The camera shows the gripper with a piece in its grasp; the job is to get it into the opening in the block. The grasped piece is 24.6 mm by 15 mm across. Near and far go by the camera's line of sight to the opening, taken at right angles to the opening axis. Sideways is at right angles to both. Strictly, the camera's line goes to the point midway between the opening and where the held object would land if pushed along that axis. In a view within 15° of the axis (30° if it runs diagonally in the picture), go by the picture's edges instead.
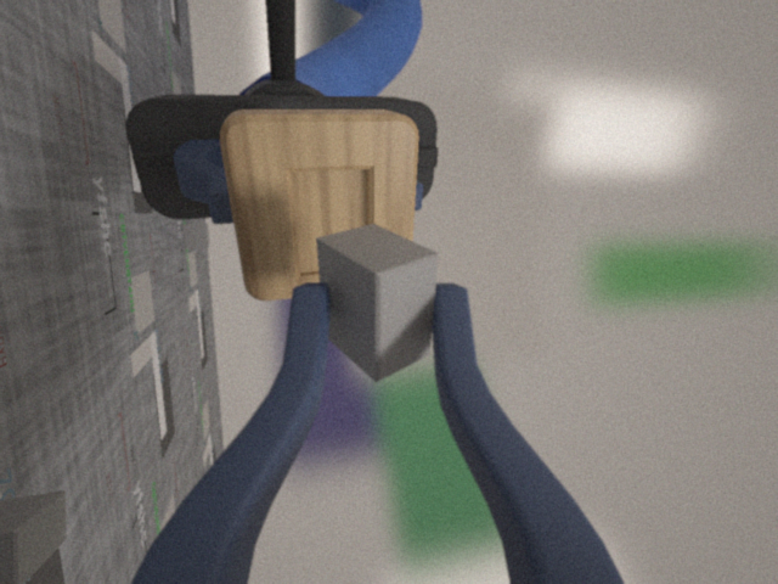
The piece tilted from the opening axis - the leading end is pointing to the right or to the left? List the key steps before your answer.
Leading end at x=346, y=279
20 mm back along its center line: x=401, y=316
If it were straight, that would be at x=367, y=325
The difference has a component of 34.7 px to the right
At about 5.11 px/mm, that's 34.7 / 5.11 = 6.8 mm
Its tail end leans asin(6.8 / 20) = 20° that way, so its leading end points to the left
Final answer: left
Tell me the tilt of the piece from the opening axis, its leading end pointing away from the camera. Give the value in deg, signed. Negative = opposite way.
-9
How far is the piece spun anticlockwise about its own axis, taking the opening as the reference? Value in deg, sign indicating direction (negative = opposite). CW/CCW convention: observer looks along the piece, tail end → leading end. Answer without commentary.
1
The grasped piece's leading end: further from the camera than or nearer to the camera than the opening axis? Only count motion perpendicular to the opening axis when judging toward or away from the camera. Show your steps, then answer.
Leading end at x=346, y=279, opening at x=333, y=226
Gap along the axis ≈ 29.3 mm
Pushed straight in, it lands at x=326, y=235
Its miss has a component of 5.7 px further from the camera
Scale that way ≈ 3.22 px/mm
Offset = 5.7 / 3.22 = 1.8 mm
Final answer: further
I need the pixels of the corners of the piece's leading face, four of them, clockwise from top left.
x=317, y=238, x=370, y=225, x=371, y=312, x=324, y=331
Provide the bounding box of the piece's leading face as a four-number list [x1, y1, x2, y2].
[317, 225, 371, 331]
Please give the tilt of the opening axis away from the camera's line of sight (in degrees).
21
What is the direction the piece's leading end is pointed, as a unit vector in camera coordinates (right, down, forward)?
[-0.62, -0.39, 0.68]
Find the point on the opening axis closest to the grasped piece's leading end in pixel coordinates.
x=355, y=267
